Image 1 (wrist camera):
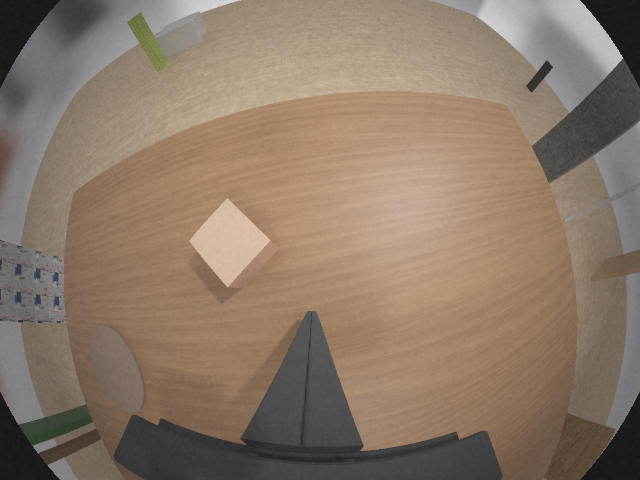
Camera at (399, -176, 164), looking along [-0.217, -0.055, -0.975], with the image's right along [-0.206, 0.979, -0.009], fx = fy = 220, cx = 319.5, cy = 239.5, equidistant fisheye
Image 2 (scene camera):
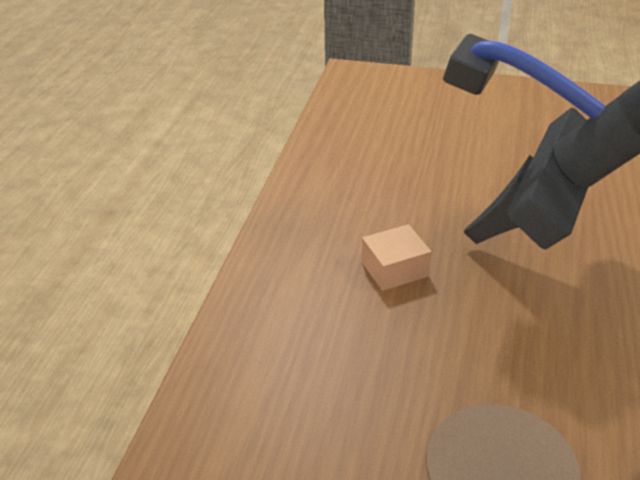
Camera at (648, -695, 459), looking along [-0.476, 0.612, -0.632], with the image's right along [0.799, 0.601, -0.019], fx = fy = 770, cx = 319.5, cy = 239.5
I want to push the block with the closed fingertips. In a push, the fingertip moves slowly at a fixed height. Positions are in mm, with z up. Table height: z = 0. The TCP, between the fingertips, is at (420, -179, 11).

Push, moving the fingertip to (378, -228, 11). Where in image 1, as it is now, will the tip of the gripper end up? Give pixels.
(258, 244)

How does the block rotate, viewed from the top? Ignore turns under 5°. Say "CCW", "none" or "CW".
CCW

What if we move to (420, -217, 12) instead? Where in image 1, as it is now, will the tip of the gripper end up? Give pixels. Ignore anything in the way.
(259, 306)

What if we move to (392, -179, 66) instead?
(319, 274)

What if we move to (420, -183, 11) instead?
(306, 317)
